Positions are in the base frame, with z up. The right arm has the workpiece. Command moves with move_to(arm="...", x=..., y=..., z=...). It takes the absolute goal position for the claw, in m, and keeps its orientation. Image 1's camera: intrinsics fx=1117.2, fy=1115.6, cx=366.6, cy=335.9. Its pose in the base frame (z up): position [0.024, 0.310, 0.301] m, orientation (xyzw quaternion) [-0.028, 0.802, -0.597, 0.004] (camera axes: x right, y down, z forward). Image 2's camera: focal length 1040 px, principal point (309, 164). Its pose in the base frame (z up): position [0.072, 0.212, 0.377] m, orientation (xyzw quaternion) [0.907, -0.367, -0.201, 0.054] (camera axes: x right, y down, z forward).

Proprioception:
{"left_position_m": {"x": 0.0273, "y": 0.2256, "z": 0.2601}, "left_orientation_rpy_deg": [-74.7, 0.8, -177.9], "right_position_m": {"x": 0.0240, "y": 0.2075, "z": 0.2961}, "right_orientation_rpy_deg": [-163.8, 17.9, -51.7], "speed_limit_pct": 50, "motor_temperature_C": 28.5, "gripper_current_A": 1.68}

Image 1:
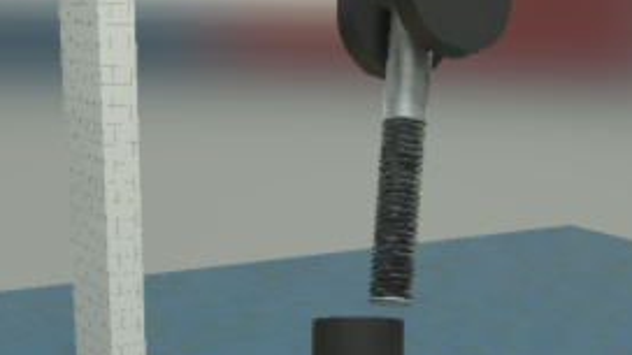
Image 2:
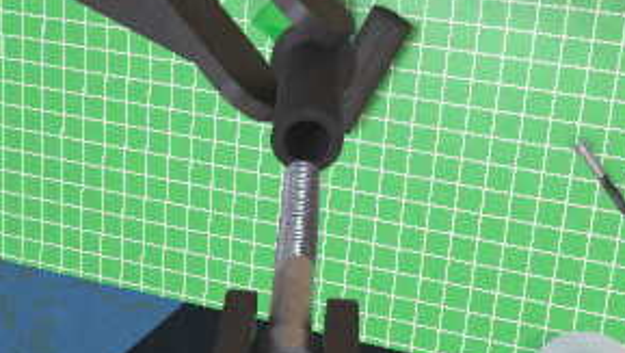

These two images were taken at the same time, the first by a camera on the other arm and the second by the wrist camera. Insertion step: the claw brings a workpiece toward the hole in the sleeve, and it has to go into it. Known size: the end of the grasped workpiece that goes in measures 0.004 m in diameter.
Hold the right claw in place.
move_to(arm="right", x=0.0240, y=0.2075, z=0.2961)
